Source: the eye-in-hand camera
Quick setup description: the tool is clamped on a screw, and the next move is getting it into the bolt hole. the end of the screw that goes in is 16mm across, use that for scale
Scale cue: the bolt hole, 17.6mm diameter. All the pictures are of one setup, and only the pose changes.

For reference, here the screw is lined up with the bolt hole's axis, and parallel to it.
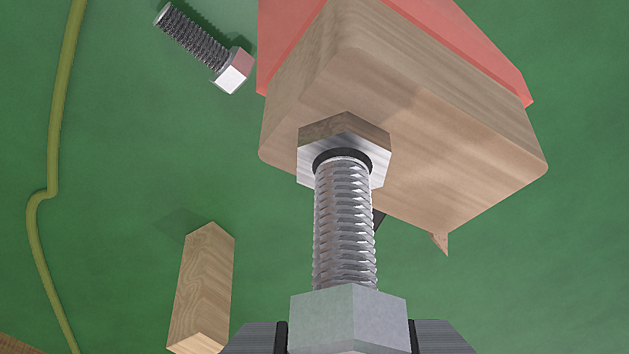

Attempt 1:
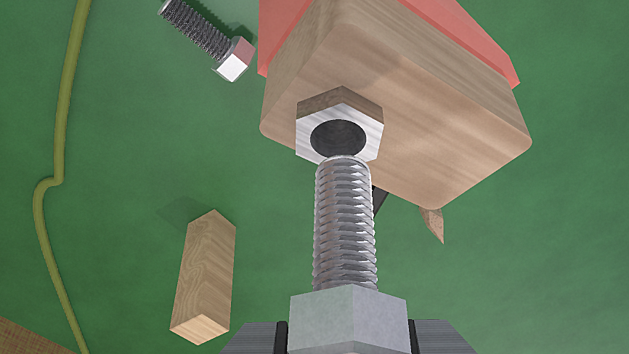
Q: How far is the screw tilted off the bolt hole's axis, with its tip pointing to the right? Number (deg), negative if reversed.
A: 0.2
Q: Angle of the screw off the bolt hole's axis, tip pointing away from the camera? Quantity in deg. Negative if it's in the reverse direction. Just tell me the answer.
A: -1.0
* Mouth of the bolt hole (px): (338, 140)
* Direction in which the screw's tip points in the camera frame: [0.00, -0.78, 0.62]

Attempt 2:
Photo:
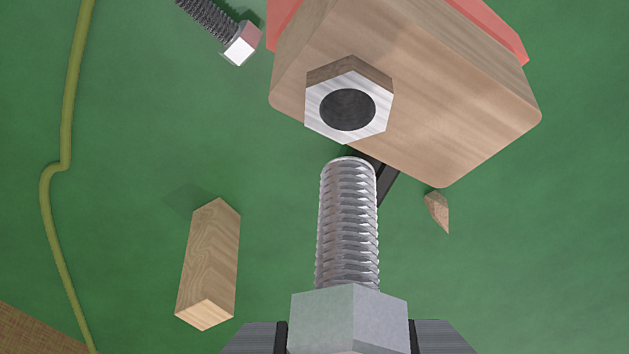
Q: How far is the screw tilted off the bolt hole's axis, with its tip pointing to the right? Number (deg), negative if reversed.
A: 1.4
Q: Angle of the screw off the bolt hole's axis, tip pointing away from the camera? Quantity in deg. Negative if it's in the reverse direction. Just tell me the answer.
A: 0.0
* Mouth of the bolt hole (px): (347, 110)
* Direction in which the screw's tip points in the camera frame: [0.03, -0.77, 0.63]

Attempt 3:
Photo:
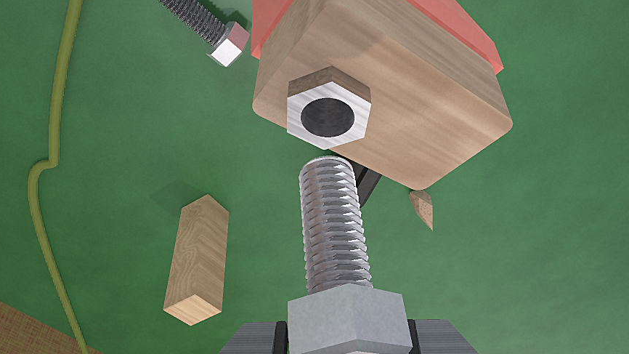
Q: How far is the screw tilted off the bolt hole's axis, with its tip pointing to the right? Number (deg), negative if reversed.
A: -5.6
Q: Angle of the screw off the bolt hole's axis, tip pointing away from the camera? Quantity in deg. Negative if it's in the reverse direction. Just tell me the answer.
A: 0.3
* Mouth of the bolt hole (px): (327, 118)
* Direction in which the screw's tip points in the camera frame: [-0.10, -0.78, 0.62]

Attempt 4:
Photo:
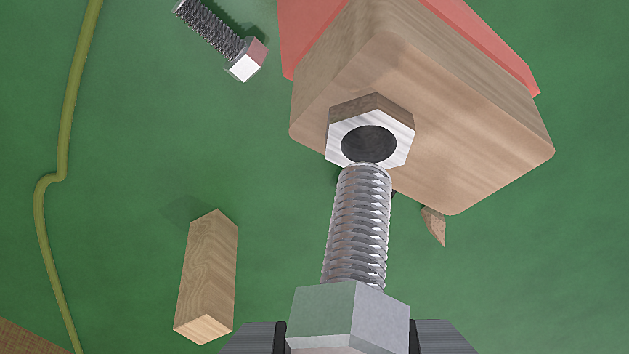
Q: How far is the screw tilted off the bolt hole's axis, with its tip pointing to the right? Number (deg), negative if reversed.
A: 7.8
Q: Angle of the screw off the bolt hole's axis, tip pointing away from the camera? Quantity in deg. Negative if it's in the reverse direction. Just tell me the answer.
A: 3.9
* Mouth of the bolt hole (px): (368, 145)
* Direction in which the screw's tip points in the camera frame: [0.14, -0.73, 0.67]

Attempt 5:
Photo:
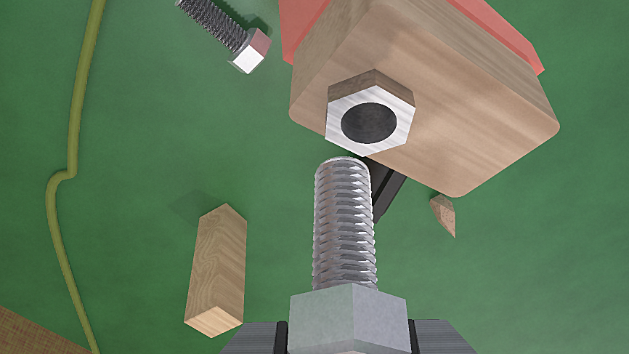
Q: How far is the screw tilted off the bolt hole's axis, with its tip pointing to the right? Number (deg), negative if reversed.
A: 0.0
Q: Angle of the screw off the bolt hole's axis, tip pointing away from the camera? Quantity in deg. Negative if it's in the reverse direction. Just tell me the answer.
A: 0.0
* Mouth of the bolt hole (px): (368, 124)
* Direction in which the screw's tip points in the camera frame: [-0.01, -0.77, 0.63]

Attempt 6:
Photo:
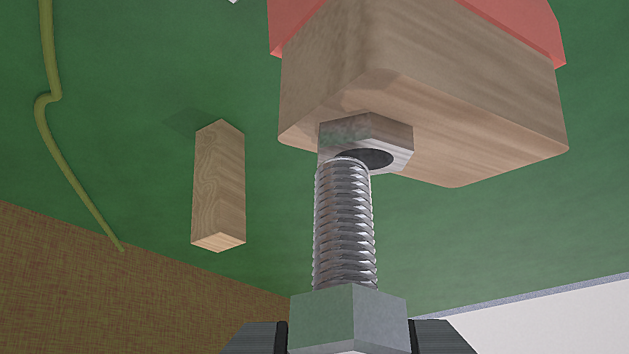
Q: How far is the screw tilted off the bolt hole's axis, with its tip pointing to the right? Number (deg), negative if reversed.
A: -1.3
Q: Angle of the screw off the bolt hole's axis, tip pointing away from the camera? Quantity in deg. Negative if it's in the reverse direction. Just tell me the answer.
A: 19.9
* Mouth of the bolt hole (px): (363, 160)
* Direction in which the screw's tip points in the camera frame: [-0.01, -0.77, 0.63]

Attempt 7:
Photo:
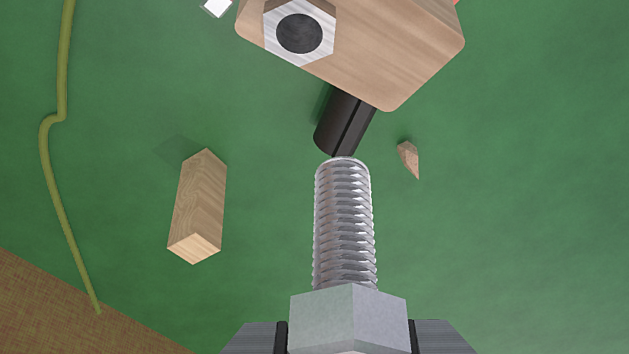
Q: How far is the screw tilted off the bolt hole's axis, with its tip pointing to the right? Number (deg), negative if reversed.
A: 0.4
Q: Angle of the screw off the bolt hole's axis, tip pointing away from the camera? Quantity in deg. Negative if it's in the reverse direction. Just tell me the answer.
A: 2.8
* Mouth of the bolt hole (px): (299, 34)
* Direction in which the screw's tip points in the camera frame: [-0.01, -0.77, 0.63]
